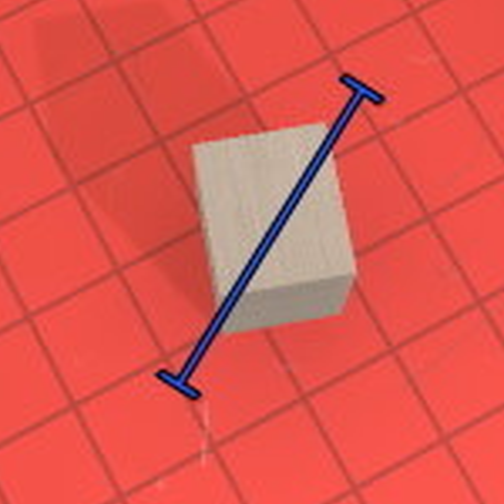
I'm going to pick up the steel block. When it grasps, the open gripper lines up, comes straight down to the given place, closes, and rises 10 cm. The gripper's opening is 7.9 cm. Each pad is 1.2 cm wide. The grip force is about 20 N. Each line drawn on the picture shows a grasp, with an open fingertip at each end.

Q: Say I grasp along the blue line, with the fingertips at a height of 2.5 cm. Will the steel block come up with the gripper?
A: Yes
